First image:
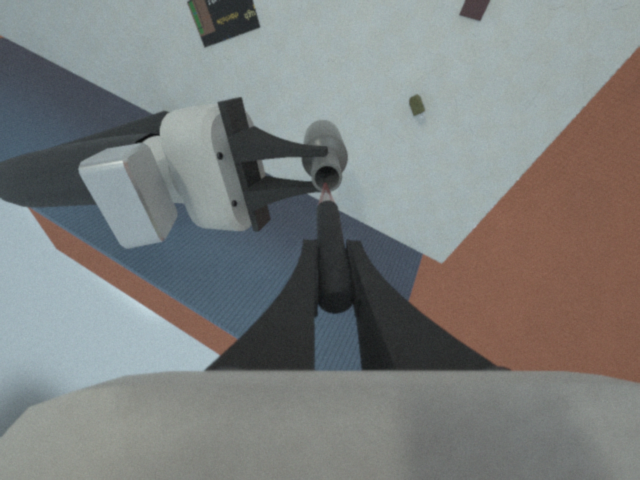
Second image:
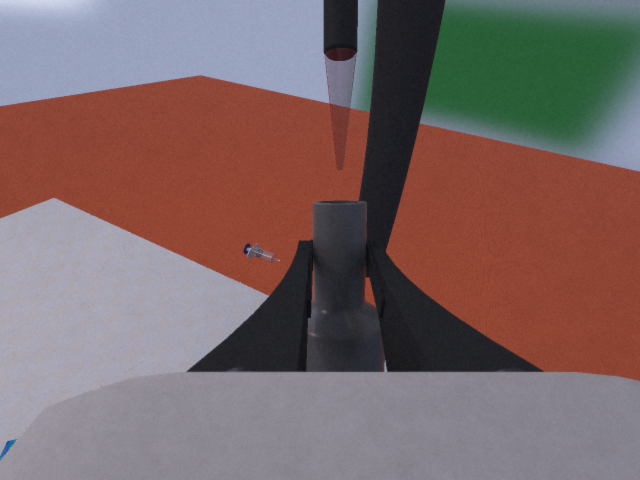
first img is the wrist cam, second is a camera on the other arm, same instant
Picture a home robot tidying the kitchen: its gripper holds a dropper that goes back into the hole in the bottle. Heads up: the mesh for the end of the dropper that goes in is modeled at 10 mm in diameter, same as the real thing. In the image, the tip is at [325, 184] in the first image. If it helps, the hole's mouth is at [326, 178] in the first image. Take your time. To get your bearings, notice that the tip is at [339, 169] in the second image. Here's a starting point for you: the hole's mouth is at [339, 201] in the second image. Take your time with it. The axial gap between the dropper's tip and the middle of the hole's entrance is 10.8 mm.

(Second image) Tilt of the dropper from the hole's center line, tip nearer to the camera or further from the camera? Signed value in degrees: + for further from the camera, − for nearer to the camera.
0

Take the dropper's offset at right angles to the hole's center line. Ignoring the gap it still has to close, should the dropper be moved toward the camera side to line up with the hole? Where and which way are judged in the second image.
No
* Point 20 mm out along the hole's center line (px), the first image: [328, 189]
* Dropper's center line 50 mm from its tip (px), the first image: [328, 224]
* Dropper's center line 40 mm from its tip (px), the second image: [340, 36]
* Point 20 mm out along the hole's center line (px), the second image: [339, 141]
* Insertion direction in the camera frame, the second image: [0.01, 0.98, 0.19]
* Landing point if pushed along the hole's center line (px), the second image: [339, 202]
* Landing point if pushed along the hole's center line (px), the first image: [324, 178]
